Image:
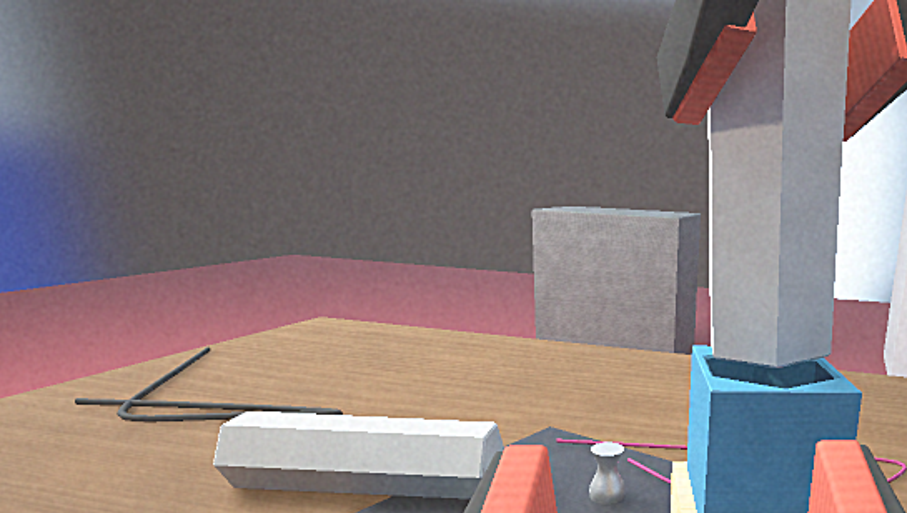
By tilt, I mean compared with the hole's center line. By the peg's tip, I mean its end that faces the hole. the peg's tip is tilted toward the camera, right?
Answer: no

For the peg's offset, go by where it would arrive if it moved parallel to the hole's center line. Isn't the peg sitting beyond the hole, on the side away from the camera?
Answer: Yes

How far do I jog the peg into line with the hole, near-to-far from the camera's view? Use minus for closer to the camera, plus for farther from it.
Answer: -6.3 mm

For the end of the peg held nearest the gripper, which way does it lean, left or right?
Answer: left

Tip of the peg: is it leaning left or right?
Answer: Right.

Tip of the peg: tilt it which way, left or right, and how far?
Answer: 3° to the left
